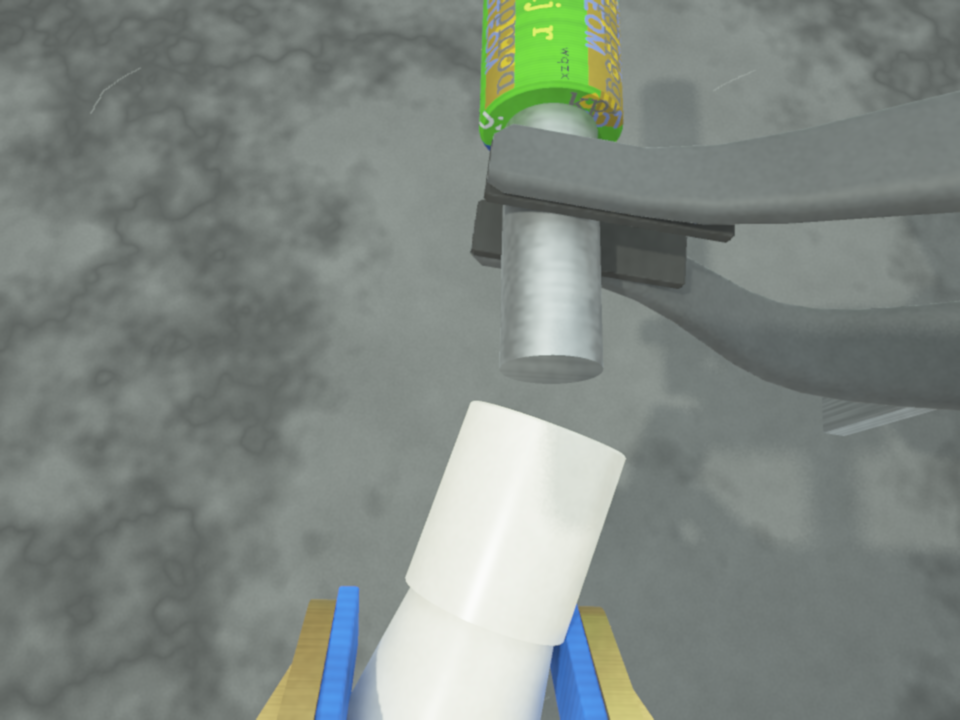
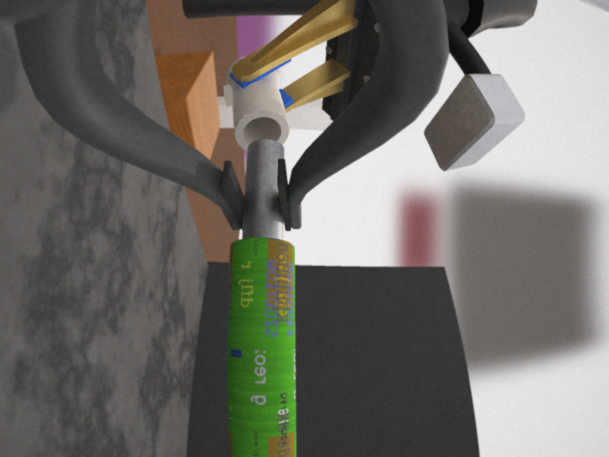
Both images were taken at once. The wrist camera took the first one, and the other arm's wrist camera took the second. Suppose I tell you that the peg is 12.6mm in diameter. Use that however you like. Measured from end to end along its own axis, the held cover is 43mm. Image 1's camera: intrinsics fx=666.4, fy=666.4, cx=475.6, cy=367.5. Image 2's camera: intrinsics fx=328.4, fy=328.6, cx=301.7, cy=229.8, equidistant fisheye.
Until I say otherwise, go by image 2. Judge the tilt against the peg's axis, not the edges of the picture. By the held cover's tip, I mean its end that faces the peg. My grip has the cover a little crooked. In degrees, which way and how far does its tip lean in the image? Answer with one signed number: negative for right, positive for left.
-8.1°
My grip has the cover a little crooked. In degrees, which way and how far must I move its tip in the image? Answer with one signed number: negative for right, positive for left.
8.1°
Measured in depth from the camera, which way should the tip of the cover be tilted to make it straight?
Away from the camera
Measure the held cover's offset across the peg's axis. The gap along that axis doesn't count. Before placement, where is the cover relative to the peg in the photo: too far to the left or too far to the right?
It's too far to the left.
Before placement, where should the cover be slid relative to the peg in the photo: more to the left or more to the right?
It should be slid more to the right.
